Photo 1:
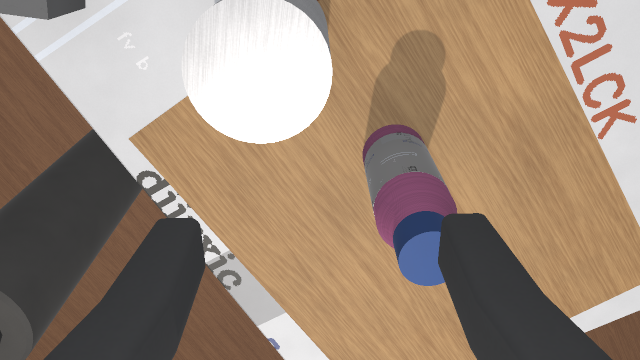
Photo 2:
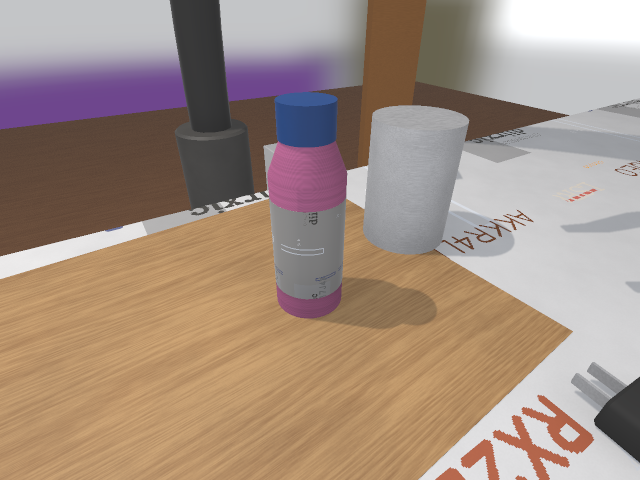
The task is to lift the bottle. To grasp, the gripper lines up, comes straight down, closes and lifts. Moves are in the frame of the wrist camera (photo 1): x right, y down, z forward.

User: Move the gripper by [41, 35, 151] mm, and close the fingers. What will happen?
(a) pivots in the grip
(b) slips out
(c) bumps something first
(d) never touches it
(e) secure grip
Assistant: d

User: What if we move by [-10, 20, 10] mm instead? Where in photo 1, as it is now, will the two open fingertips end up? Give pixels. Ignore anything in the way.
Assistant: [168, 333] and [384, 329]

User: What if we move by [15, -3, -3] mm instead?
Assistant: [276, 230] and [520, 226]

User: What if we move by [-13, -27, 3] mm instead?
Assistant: [143, 110] and [373, 106]

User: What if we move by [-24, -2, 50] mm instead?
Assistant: [159, 215] and [318, 213]
